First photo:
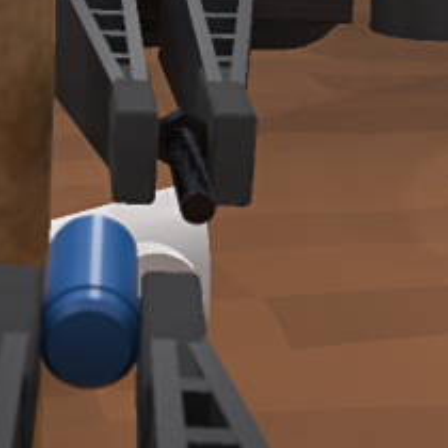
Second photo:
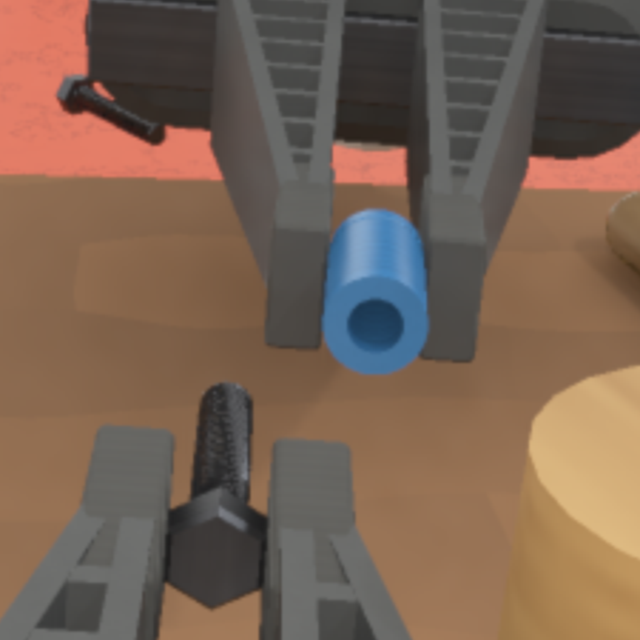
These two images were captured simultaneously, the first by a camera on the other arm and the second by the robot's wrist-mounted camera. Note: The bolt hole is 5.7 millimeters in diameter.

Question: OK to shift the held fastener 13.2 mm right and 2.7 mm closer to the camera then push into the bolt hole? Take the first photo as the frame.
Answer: No. That move goes the wrong way. Swing the held fastener's tail end 3° right, pivoting on its tip. Move the held fastener 13.2 mm left and 2.7 mm closer to the camera. Then guide it straight in.
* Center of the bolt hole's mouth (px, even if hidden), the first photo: (93, 256)
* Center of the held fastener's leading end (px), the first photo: (198, 208)
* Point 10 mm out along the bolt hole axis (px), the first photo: (94, 224)
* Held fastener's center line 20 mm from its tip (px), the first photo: (185, 158)
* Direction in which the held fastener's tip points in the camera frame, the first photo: [0.06, 0.36, -0.93]
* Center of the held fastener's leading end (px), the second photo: (226, 405)
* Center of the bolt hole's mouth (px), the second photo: (375, 325)
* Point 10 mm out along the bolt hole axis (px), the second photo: (375, 361)
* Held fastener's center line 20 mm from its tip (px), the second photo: (219, 500)
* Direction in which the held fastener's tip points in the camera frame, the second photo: [-0.01, -0.37, 0.93]
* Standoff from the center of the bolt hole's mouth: 20.7 mm
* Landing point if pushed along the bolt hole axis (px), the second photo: (241, 328)
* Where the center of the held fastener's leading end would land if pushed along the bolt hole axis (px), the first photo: (206, 272)
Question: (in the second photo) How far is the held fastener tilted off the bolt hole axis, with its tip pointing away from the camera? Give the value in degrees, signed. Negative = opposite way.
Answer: 0
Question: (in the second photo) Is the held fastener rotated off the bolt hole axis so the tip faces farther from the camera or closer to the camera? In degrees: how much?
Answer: 0°
